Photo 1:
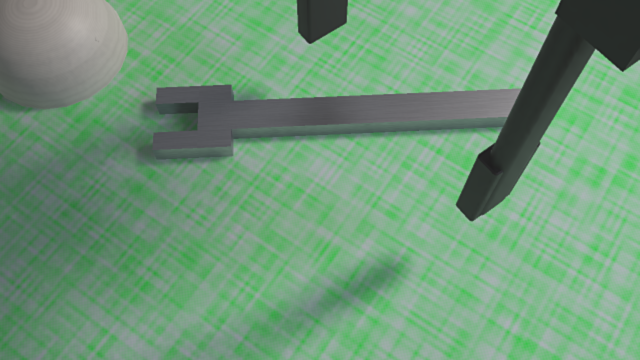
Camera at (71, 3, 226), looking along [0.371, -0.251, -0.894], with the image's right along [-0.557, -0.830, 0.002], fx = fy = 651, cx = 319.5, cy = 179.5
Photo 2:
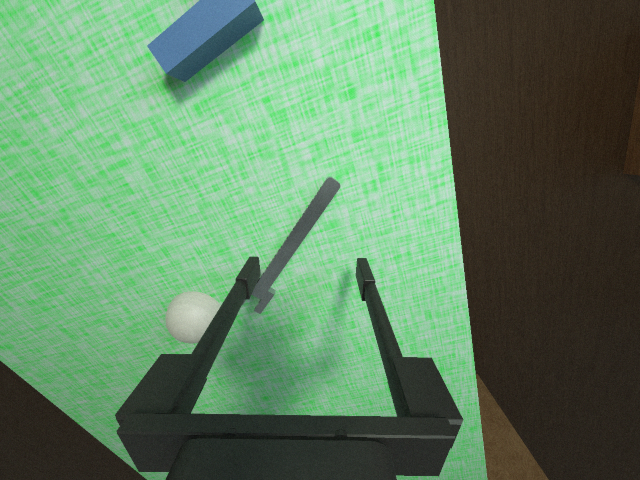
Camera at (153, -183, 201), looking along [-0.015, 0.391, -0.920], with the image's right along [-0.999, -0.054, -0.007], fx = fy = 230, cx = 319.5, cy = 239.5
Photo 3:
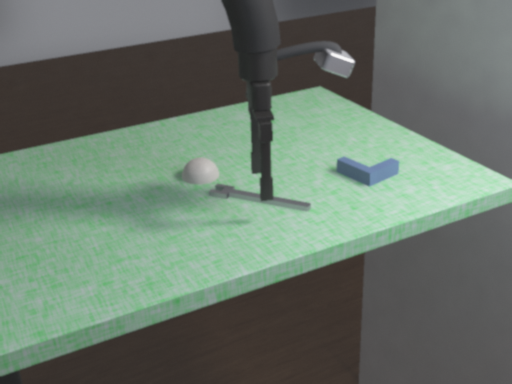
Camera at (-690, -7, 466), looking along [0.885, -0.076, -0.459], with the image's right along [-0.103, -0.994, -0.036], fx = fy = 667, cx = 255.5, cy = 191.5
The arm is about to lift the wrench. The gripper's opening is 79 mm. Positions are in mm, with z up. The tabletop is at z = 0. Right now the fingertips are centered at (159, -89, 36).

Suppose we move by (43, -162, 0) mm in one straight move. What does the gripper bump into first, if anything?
Nothing

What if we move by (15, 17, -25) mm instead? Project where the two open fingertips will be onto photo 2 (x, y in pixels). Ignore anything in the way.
(251, 267) and (334, 268)

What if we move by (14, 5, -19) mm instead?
(250, 259) and (337, 261)

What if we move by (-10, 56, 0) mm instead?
(273, 319) and (359, 321)

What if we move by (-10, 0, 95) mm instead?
(230, 373) and (409, 376)
